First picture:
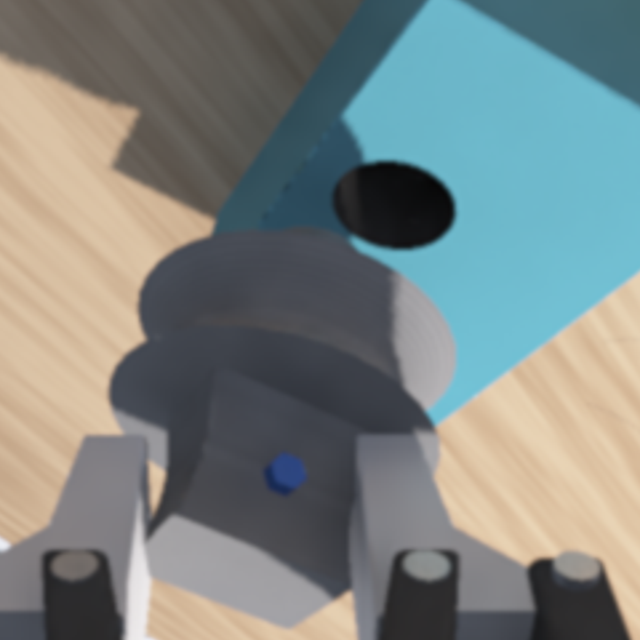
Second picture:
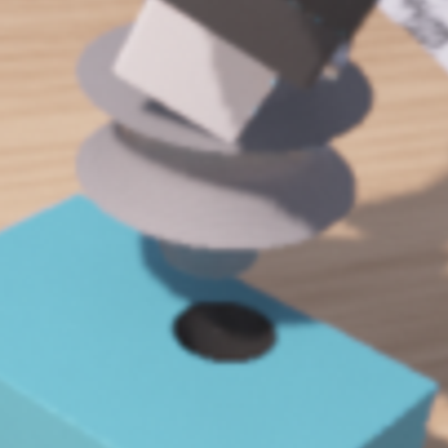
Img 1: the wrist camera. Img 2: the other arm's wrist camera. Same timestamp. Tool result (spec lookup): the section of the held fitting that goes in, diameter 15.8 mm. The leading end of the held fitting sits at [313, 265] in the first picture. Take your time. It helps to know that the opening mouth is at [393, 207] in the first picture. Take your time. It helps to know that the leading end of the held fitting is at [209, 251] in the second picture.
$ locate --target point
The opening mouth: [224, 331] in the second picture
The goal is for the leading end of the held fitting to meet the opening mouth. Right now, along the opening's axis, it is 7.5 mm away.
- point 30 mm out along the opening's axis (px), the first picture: [354, 386]
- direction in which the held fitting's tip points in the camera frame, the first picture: [0.22, -0.86, 0.47]
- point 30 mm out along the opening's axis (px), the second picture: [244, 152]
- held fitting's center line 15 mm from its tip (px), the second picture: [218, 163]
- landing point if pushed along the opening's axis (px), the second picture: [205, 292]
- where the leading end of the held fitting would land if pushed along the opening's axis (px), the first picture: [323, 224]

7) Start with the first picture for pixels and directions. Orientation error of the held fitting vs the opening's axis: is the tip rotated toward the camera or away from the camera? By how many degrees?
0 degrees

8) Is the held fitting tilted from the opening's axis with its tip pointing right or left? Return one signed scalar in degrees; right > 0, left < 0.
0

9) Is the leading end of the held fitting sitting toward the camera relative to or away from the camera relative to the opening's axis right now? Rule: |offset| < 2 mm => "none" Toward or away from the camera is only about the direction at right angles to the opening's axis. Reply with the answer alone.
away

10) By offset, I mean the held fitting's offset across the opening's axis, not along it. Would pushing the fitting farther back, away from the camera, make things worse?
Yes
